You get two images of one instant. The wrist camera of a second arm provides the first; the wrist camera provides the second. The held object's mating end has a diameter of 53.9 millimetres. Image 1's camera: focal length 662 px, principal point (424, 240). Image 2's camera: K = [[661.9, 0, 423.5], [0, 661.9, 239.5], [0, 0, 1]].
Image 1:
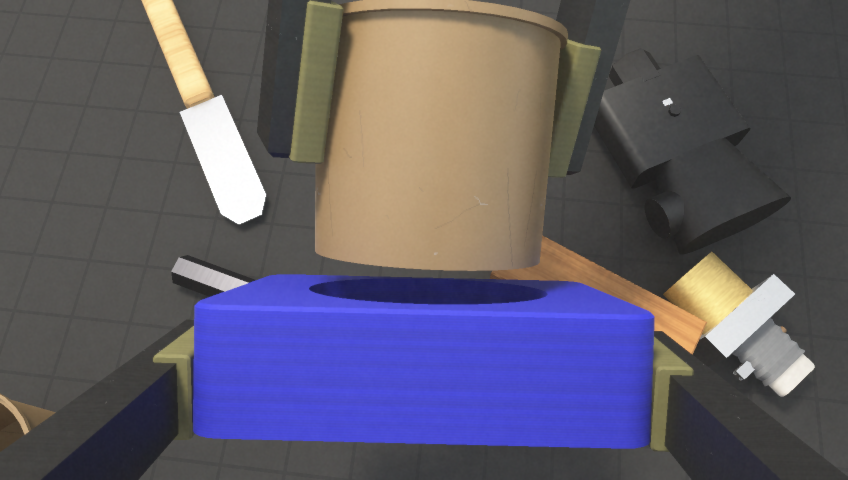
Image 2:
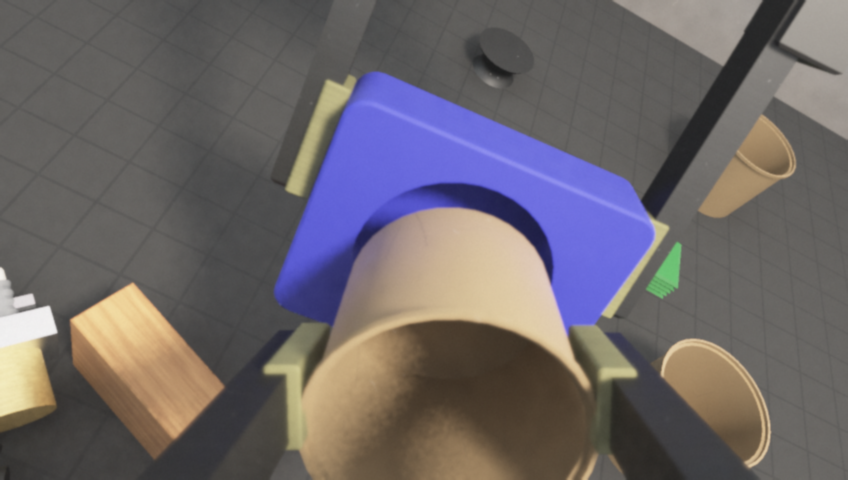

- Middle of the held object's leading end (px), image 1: (427, 254)
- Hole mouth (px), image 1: (428, 289)
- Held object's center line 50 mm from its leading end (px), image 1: (438, 44)
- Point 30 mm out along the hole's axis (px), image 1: (431, 163)
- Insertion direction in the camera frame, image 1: [-0.02, 1.00, 0.03]
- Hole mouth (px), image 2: (451, 274)
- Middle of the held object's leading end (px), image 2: (448, 299)
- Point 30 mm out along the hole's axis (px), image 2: (451, 343)
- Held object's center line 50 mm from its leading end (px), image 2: (447, 431)
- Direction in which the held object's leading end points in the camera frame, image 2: [0.03, -0.45, 0.89]
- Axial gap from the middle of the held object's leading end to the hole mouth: 8.1 mm
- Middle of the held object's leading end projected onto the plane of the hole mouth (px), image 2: (448, 282)
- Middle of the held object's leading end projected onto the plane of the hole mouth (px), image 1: (426, 287)
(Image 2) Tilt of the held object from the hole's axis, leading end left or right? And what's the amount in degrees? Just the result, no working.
0.0 degrees
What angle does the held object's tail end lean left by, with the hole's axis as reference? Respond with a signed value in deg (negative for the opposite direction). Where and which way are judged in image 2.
0.0
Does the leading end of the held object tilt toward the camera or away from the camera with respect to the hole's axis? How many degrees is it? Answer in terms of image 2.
Away, 3.8 degrees
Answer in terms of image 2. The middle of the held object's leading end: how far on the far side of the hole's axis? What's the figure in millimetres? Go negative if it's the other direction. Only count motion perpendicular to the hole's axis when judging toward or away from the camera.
2.8
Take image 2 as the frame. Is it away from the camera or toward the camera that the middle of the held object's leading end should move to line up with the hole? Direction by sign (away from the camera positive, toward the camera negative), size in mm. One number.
-2.8
